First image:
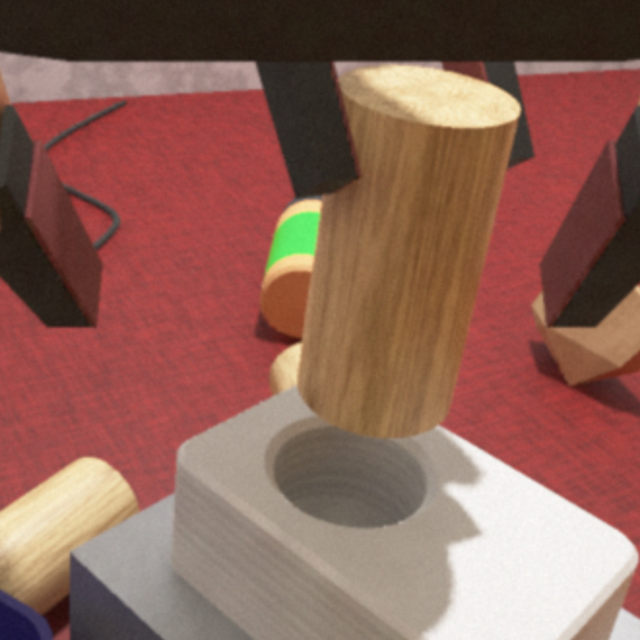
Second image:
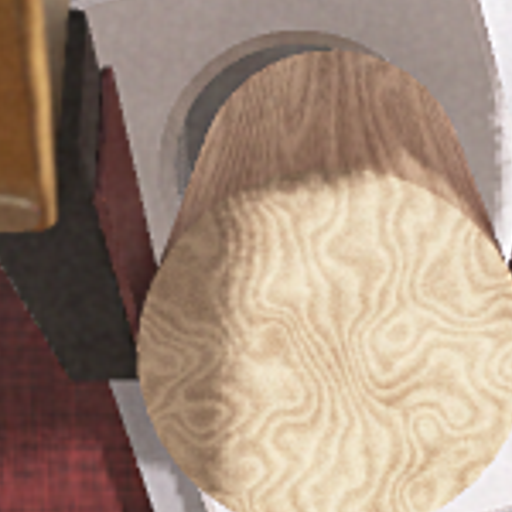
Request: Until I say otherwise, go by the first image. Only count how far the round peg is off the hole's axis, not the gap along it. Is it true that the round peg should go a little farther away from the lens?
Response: No
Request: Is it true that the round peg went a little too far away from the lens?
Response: Yes
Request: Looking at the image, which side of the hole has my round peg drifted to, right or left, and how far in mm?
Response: Right, 1.8 mm
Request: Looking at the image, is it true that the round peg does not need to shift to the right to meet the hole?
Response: Yes
